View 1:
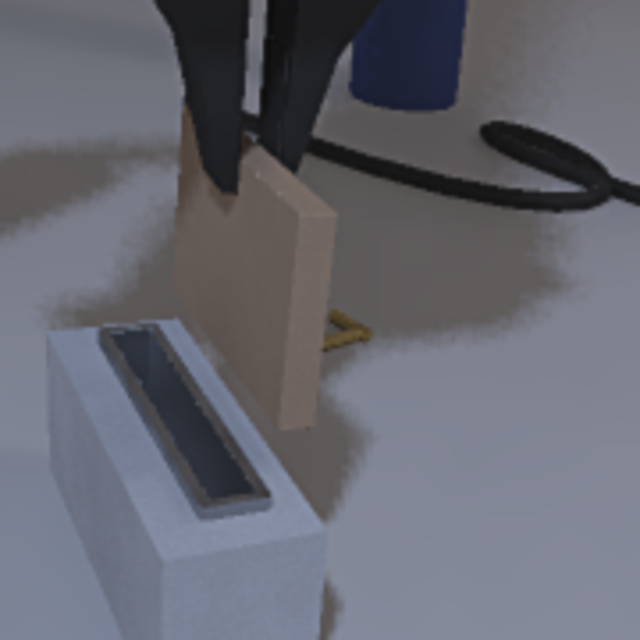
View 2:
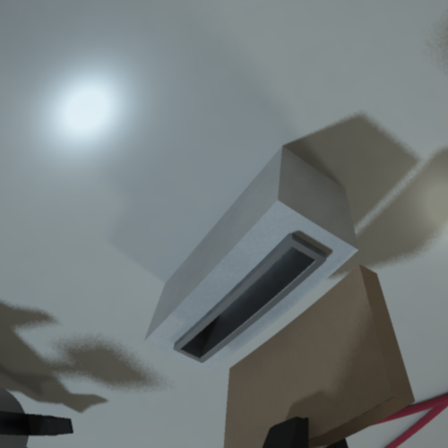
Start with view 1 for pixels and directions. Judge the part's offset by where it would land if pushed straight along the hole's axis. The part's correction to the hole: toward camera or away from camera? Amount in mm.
Toward camera, 13 mm.

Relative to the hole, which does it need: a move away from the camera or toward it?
toward

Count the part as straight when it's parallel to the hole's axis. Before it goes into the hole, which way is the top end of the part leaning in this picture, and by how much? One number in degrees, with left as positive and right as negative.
-2°

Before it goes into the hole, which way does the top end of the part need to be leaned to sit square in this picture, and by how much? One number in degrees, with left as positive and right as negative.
2°

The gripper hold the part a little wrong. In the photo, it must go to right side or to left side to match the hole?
Left side

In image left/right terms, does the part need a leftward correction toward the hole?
Yes

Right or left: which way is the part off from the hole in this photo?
It's off to the right.
